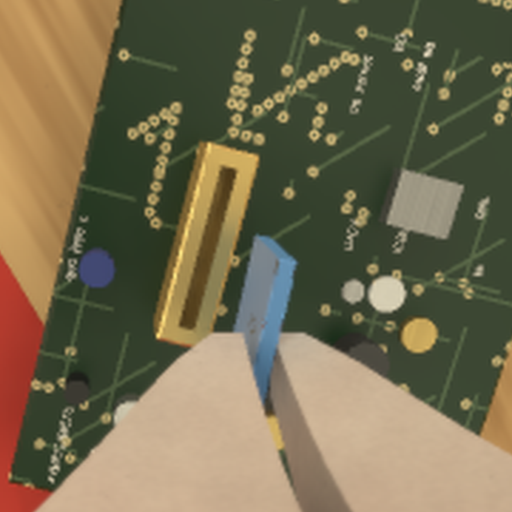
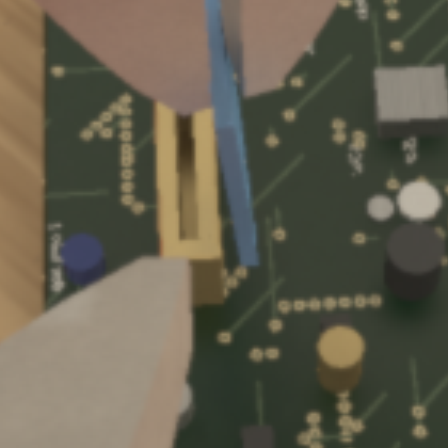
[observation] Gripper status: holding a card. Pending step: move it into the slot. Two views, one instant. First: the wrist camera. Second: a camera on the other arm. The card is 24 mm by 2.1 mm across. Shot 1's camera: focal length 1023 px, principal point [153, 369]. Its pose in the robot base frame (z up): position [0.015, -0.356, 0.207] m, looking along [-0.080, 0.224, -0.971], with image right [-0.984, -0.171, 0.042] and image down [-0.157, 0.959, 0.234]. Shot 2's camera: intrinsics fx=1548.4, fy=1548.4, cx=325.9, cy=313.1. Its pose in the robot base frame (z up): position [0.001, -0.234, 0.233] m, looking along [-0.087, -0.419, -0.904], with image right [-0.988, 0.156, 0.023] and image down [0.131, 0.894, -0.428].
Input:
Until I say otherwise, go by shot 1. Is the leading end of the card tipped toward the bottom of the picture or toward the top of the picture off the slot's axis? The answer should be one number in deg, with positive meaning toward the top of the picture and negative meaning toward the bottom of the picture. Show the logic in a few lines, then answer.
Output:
Leading end at [244, 318]
30 mm back along its center line: [262, 361]
If it were straight, that would be at [277, 367]
The difference has a component of 5.7 px toward the top of the picture
At about 8.51 px/mm, that's 5.7 / 8.51 = 0.7 mm
Its back end leans asin(0.7 / 30) = 1° that way, so its leading end points toward the bottom of the picture
Answer: -1
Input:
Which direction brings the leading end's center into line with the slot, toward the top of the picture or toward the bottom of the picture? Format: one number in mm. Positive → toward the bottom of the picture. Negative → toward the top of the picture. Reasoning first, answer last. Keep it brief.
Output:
Leading end at [244, 318], slot at [207, 249]
Gap along the axis ≈ 6.1 mm
Pushed straight in, it lands at [238, 310]
Its miss has a component of 61.5 px toward the bottom of the picture
Scale that way ≈ 6.73 px/mm
Offset = 61.5 / 6.73 = 9.1 mm
Answer: -9.1
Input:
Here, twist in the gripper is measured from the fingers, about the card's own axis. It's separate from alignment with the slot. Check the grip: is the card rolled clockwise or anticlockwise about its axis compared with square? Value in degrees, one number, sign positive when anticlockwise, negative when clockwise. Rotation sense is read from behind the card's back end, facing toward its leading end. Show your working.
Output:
Across its leading end, its midline runs from [236, 317] to [251, 320]
Square in the fingers, that would run from [236, 318] to [251, 318]
So it's rolled about 11° clockwise
Answer: -11
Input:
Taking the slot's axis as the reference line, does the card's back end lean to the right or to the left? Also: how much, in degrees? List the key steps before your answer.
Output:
Leading end at [244, 318]
30 mm back along its center line: [262, 361]
If it were straight, that would be at [277, 367]
The difference has a component of 15.5 px to the left
At about 8.7 px/mm, that's 15.5 / 8.7 = 1.8 mm
Its back end leans asin(1.8 / 30) = 3° that way, so its leading end points to the right
Answer: 3° left
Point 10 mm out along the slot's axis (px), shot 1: [214, 258]
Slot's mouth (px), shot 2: [185, 158]
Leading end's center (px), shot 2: [240, 182]
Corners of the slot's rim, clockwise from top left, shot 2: [172, 81], [191, 80], [199, 239], [179, 240]
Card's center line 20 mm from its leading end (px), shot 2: [224, 94]
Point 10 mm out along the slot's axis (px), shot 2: [181, 117]
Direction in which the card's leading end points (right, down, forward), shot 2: [0.04, 0.43, 0.90]
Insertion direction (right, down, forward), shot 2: [-0.02, 0.43, 0.90]
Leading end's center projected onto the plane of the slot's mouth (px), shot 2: [241, 206]
